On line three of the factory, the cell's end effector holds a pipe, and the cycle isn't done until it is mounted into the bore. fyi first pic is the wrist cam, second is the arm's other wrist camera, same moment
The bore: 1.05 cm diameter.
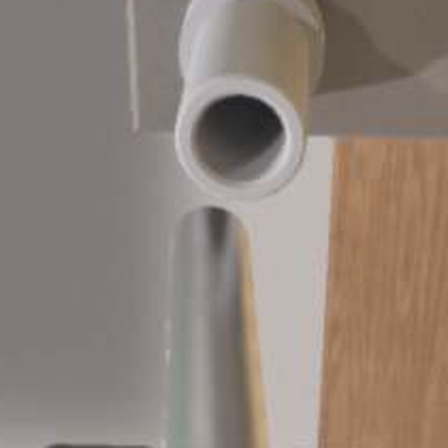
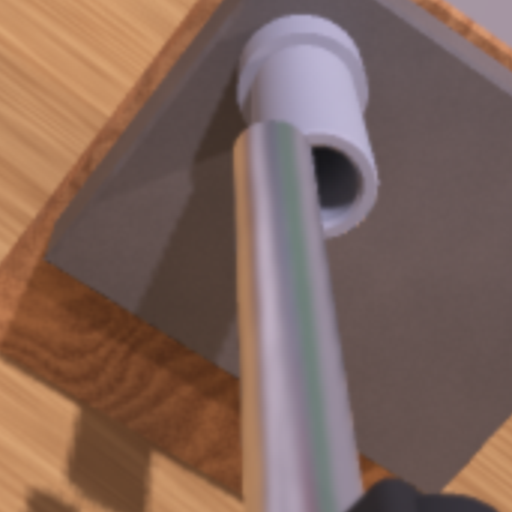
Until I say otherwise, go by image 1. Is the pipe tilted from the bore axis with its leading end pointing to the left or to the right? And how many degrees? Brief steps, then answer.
Leading end at (209, 243)
30 mm back along its center line: (213, 360)
If it were straight, that would be at (189, 382)
The difference has a component of 20.7 px to the right
At about 10.39 px/mm, that's 20.7 / 10.39 = 2.0 mm
Its back end leans asin(2.0 / 30) = 4° that way, so its leading end points to the left
Answer: Left, 4°
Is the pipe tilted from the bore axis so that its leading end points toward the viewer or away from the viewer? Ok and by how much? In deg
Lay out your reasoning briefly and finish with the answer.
Leading end at (209, 243)
30 mm back along its center line: (213, 360)
If it were straight, that would be at (189, 382)
The difference has a component of 24.0 px toward the viewer
At about 8.86 px/mm, that's 24.0 / 8.86 = 2.7 mm
Its back end leans asin(2.7 / 30) = 5° that way, so its leading end points away from the viewer
Answer: Away, 5°
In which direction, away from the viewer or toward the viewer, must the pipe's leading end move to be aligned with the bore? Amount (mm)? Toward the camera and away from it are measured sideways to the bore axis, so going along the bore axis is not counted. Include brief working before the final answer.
Image 1: leading end at (209, 243), bore at (240, 140)
Image 2: leading end at (272, 154), bore at (316, 187)
Let g be the gap along the axis, d the offset away from image 1's camera, and s the offset to the right in image 1
s ≈ -1.9 mm
In image 1 it looks 11.7 mm out along the axis: 0.38 g + 0.93 d + 0.01 s = 11.7
In image 2 it looks -4.3 mm out along the axis: 0.47 g - 0.69 d + 0.55 s = -4.3
Solving: g = 7.2 mm, d = 9.6 mm
Answer: Toward, 9.6 mm
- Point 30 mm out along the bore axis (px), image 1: (226, 260)
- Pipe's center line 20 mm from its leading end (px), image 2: (282, 267)
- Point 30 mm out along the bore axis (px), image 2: (338, 335)
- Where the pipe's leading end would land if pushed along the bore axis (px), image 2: (270, 126)
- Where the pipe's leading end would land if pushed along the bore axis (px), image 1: (214, 215)
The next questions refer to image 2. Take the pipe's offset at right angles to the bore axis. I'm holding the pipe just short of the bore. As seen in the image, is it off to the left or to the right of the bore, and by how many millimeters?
To the left, 4.8 mm
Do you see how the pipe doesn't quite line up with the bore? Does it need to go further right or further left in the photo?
It needs to go further right.
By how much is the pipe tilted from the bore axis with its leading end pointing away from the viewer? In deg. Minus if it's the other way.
-6
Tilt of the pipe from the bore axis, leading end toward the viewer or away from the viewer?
Toward
